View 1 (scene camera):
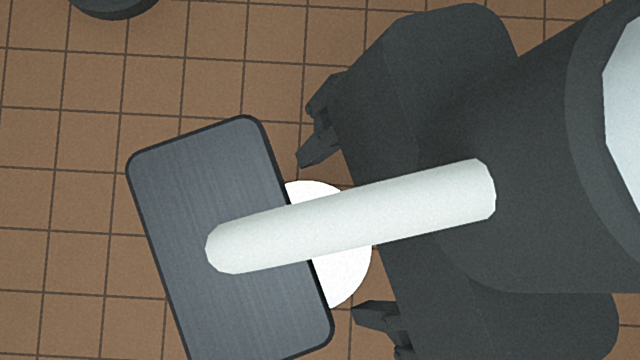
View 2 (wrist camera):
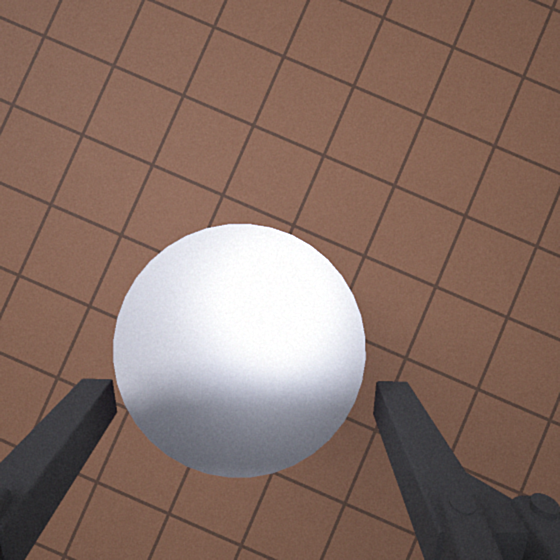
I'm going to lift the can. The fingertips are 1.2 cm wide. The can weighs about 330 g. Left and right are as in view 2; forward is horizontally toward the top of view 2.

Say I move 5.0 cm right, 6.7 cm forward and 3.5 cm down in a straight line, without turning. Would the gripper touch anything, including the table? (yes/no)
yes
